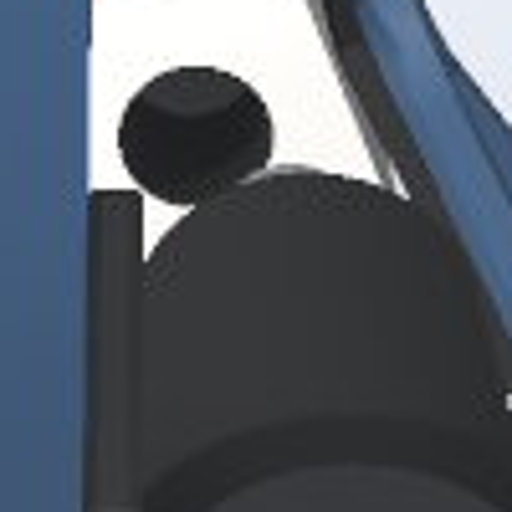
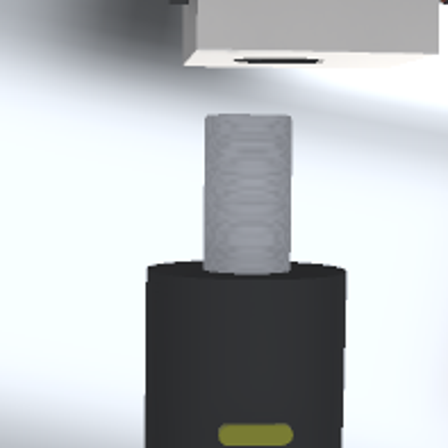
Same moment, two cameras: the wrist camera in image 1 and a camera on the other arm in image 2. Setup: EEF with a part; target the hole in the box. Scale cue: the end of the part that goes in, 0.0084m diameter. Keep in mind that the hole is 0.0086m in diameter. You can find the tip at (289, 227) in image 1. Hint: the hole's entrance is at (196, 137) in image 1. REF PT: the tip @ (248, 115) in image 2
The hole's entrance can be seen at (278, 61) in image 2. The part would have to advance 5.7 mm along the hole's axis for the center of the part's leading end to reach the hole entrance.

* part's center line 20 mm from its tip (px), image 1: (310, 381)
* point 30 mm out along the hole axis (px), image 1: (211, 360)
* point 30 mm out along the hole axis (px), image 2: (274, 357)
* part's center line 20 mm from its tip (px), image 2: (245, 322)
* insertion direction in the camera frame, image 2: [0.01, -1.00, 0.05]
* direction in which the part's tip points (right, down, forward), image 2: [0.01, -1.00, 0.05]
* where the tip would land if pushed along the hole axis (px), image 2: (249, 56)
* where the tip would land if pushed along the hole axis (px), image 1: (283, 190)

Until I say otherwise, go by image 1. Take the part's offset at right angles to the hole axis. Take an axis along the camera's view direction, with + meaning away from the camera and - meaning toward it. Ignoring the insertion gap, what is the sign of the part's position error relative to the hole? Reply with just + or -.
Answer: +

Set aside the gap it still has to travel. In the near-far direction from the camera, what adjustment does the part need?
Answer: Move it nearer the camera.
